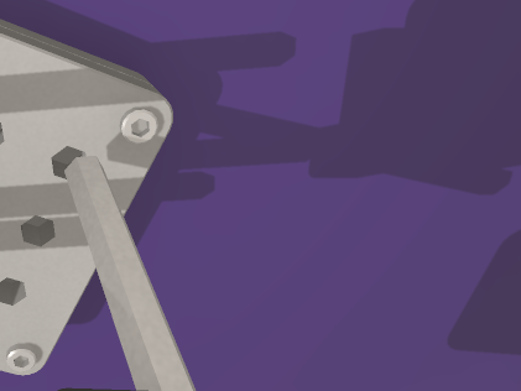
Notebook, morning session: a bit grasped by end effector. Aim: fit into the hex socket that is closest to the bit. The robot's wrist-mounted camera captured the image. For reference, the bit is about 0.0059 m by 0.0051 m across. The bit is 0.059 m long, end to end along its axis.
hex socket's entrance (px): [69, 163]
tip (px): [83, 167]
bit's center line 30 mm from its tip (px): [159, 372]
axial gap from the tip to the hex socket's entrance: 7 mm
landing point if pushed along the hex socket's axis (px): [76, 148]
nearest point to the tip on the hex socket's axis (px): [75, 183]
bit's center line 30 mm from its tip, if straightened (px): [132, 311]

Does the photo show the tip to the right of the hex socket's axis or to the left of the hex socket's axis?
right

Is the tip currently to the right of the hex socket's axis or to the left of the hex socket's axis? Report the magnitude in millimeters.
right, 2 mm

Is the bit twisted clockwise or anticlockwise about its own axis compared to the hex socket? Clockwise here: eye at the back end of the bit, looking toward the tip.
anticlockwise

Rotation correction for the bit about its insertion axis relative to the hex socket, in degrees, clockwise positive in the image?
+20

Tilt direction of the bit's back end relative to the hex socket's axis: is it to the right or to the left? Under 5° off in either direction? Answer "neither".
neither

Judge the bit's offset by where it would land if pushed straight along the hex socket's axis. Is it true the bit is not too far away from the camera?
Yes

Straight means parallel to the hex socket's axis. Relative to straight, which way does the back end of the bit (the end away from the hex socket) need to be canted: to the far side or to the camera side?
Camera side

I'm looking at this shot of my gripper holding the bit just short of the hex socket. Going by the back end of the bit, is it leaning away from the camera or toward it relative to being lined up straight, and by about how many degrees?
Away from the camera, 20°
